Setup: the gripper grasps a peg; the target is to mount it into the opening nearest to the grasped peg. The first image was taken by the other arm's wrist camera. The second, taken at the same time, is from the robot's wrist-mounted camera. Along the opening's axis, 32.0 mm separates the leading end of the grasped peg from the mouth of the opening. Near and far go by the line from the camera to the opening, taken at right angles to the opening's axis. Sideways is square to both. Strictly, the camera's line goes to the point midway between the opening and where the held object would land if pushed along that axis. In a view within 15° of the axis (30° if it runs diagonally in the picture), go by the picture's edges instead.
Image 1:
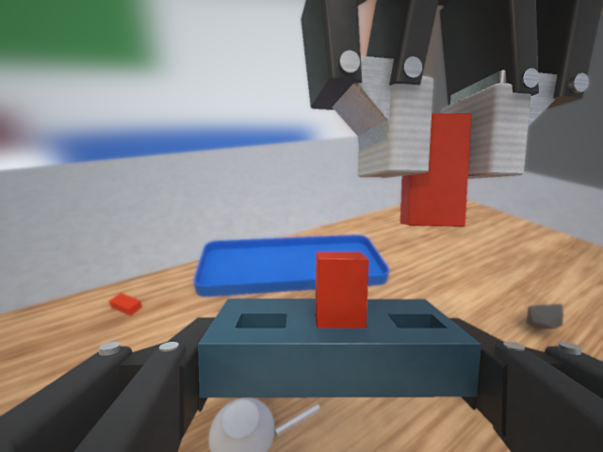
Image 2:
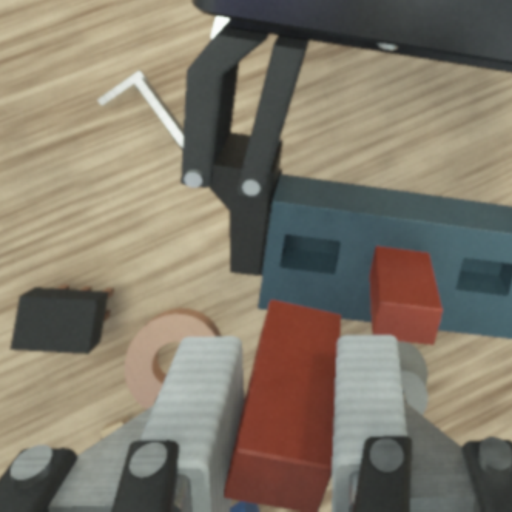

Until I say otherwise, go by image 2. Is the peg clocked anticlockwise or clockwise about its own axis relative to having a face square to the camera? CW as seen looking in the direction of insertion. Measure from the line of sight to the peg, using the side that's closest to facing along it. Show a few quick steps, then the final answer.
Across its leading end, its midline runs from (264, 317) to (335, 333)
Square to the camera, that would run from (264, 321) to (336, 329)
So it's rolled about 8° clockwise
Answer: clockwise
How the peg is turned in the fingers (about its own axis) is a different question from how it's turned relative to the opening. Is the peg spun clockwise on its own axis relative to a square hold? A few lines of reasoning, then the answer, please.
Across its leading end, its midline runs from (264, 317) to (335, 333)
Square in the fingers, that would run from (263, 325) to (336, 325)
So it's rolled about 15° clockwise
Answer: yes
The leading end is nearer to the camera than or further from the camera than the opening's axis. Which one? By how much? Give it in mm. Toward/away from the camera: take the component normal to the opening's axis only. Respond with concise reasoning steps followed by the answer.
Image 2: leading end at (300, 325), opening at (310, 254)
Image 1: leading end at (430, 225), opening at (415, 320)
Let g be the gap along the axis, d the offset away from image 2's camera, and s the offset to the right in image 2
s ≈ -0.1 mm
In image 2 it looks 14.0 mm out along the axis: 0.58 g + 0.82 d = 14.0
In image 1 it looks 27.6 mm out along the axis: 0.92 g + 0.35 d - 0.17 s = 27.6
Solving: g = 32.1 mm, d = -5.7 mm
Answer: nearer, 5.7 mm
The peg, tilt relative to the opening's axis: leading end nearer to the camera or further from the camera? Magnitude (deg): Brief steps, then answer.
Leading end at (300, 325)
30 mm back along its center line: (278, 478)
If it were straight, that would be at (280, 472)
The difference has a component of 6.4 px further from the camera
At about 5.08 px/mm, that's 6.4 / 5.08 = 1.3 mm
Its tail end leans asin(1.3 / 30) = 2° that way, so its leading end points nearer to the camera
Answer: nearer, 2°
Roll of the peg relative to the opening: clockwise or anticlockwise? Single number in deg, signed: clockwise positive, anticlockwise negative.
+7
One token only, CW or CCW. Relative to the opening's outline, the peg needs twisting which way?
CCW
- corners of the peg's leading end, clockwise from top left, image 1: (399, 223), (450, 224), (466, 227), (408, 225)
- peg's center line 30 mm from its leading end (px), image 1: (435, 121)
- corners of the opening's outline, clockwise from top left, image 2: (284, 233), (341, 241), (335, 274), (279, 267)
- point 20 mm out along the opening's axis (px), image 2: (303, 306)
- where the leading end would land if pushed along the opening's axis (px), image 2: (312, 236)
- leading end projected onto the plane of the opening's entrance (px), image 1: (424, 328)
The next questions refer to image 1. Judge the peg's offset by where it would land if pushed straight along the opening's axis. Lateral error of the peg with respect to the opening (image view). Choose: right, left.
Right
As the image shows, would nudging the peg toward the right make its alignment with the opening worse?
Yes
